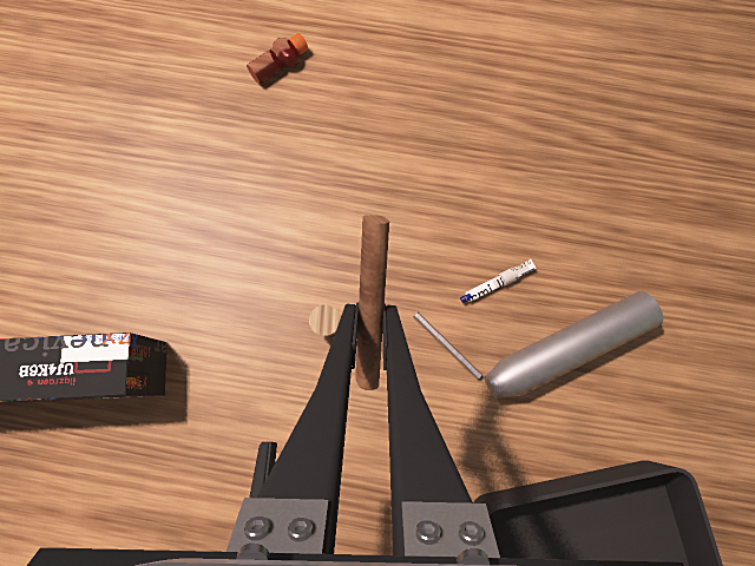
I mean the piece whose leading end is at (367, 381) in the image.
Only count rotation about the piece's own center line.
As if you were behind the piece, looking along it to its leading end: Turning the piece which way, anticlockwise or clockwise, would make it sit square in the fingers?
Clockwise

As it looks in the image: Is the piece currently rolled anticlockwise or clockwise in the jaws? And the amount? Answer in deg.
Anticlockwise, 16 degrees

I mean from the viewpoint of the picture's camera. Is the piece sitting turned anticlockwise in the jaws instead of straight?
Yes

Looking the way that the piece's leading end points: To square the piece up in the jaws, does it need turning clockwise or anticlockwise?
Clockwise
